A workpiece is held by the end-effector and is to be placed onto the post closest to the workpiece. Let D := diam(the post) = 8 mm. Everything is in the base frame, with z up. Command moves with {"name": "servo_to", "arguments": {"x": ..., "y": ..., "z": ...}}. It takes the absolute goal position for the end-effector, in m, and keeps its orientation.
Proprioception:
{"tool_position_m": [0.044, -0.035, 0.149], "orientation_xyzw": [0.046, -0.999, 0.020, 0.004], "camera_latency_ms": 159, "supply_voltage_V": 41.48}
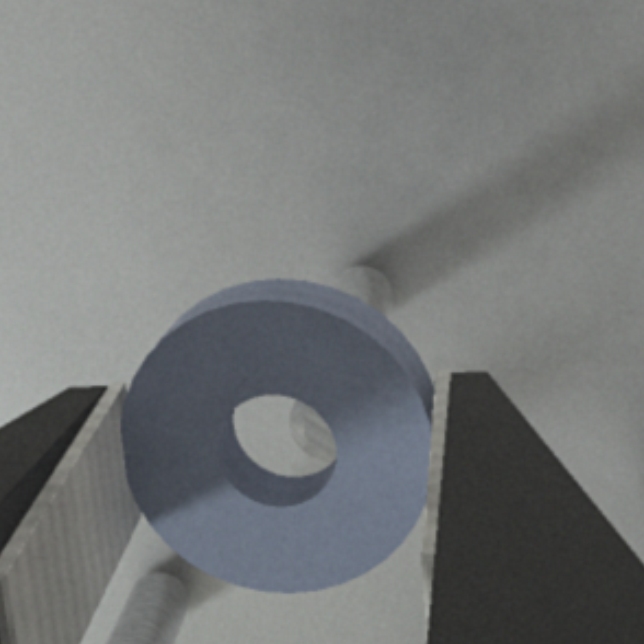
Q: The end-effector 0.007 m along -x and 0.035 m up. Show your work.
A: Now at [0.044, -0.035, 0.149]
Move by [-0.007, 0.000, 0.035]
x: 0.044 - 0.007 = 0.037
y: -0.035 + 0.000 = -0.035
z: 0.149 + 0.035 = 0.184
=> {"name": "servo_to", "arguments": {"x": 0.037, "y": -0.035, "z": 0.184}}
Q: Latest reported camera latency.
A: 159 ms
